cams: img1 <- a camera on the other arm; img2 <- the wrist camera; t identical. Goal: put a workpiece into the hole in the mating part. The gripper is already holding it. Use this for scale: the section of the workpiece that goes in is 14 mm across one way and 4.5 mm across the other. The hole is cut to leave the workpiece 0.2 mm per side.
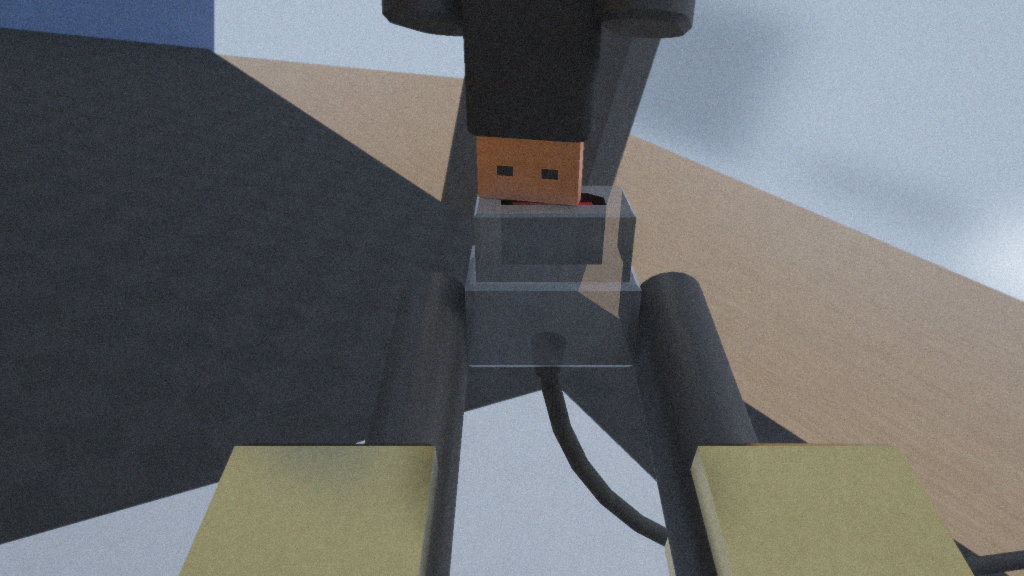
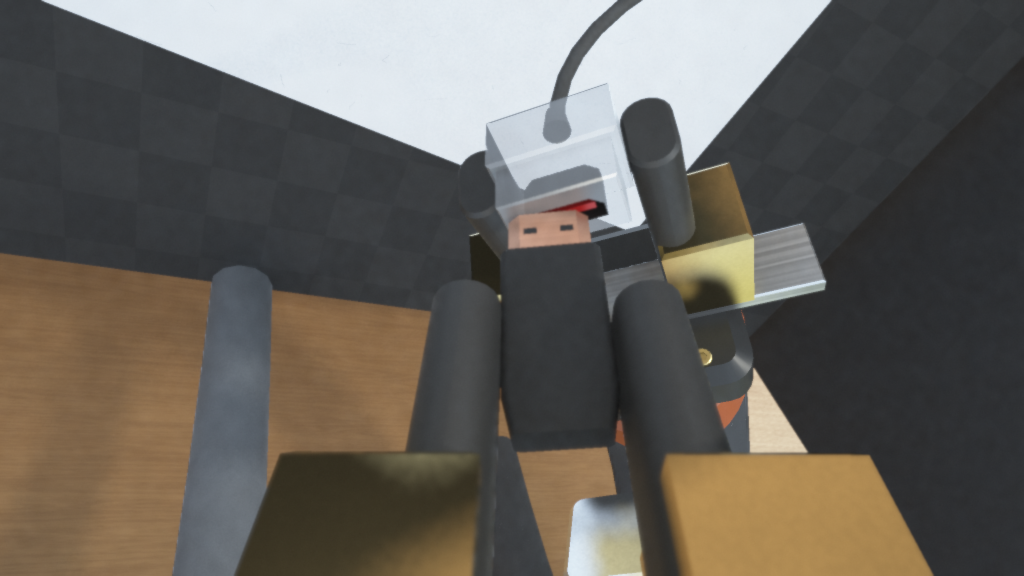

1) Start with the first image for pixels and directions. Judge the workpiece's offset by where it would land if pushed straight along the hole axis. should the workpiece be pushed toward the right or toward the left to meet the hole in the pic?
toward the right
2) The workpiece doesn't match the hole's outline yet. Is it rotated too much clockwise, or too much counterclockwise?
It's rotated too much clockwise.
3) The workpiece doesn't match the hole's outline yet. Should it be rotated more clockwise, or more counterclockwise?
It should be rotated more counterclockwise.
